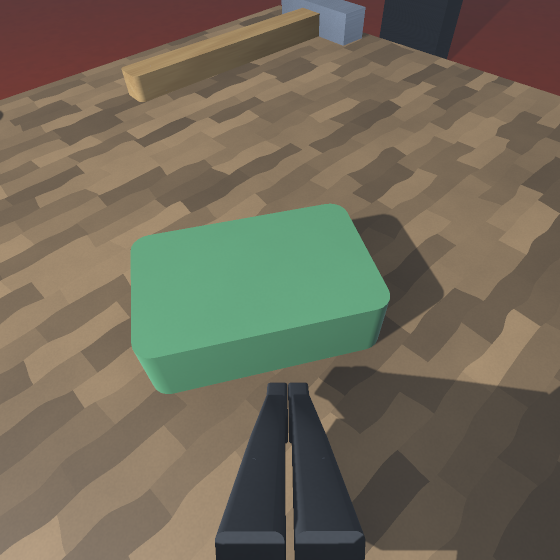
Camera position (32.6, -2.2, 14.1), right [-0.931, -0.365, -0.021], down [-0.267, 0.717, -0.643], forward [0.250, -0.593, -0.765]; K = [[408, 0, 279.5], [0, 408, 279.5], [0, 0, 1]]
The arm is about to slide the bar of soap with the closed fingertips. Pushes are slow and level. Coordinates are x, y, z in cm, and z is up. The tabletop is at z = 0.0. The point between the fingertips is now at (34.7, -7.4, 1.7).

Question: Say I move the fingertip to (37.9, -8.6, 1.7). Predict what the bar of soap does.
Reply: It slides, and turns clockwise by about 15° (seen from above).

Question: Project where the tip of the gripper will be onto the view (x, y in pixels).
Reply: (215, 334)

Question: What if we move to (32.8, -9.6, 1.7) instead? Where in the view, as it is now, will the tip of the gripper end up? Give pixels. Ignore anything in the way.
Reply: (361, 356)
